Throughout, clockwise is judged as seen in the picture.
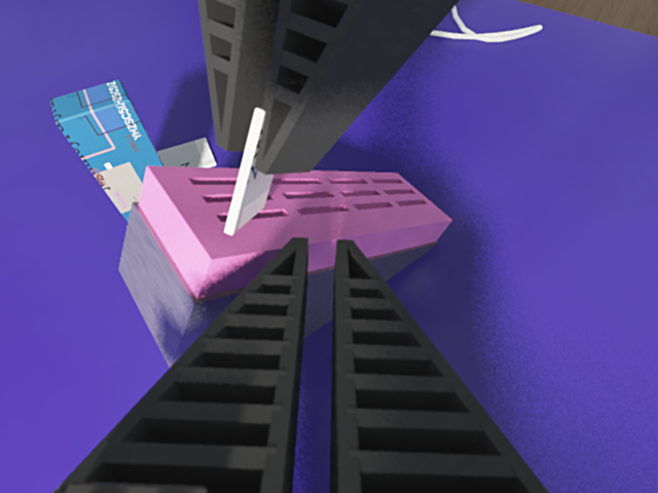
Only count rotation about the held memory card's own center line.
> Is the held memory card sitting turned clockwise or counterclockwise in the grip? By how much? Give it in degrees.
counterclockwise, 25°
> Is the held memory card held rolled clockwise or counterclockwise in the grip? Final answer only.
counterclockwise
